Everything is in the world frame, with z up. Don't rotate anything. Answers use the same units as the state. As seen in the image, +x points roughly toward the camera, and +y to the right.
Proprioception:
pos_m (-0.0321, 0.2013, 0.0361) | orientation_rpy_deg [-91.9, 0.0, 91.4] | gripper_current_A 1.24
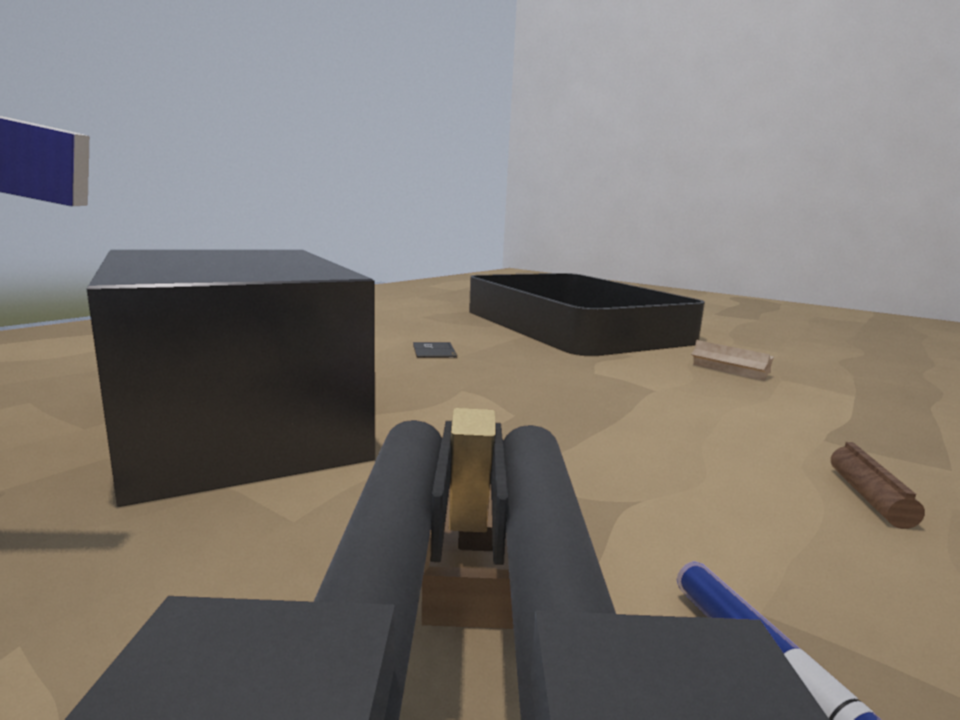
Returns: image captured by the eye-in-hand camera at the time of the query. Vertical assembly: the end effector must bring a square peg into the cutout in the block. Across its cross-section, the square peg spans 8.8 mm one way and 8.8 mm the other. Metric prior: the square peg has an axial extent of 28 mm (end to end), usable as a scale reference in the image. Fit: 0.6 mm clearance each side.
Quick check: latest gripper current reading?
1.24 A

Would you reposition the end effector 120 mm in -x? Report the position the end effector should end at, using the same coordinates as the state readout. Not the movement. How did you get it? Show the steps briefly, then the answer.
Now at (-0.0321, 0.2013, 0.0361)
Move by (-0.1200, 0.0000, 0.0000)
x: -0.0321 - 0.1200 = -0.1521
y: 0.2013 + 0.0000 = 0.2013
z: 0.0361 + 0.0000 = 0.0361
Final answer: (-0.1521, 0.2013, 0.0361)
